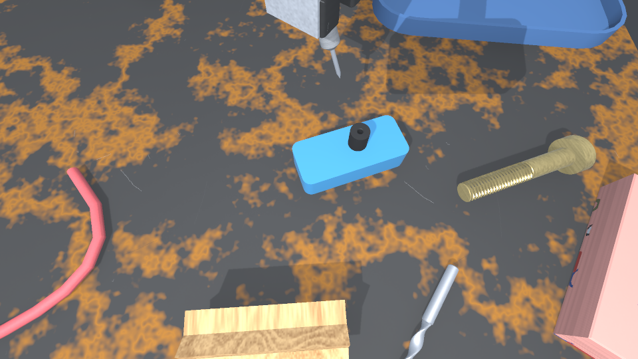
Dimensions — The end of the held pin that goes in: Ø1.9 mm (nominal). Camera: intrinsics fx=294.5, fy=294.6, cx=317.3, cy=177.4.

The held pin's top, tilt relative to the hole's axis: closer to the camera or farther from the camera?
Farther
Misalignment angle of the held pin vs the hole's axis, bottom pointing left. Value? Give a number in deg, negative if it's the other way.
-18
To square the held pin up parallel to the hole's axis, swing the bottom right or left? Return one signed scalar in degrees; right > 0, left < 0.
-18
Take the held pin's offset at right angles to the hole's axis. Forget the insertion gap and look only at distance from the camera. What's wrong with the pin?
Too far from the camera.
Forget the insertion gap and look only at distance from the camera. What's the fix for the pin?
Move it toward the camera.
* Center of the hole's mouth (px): (360, 131)
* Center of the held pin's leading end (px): (339, 78)
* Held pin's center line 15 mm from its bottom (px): (331, 48)
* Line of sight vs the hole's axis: 33 degrees
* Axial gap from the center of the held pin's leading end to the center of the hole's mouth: 13 mm
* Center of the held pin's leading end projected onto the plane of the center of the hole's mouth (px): (338, 96)
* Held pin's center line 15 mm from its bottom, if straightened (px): (342, 52)
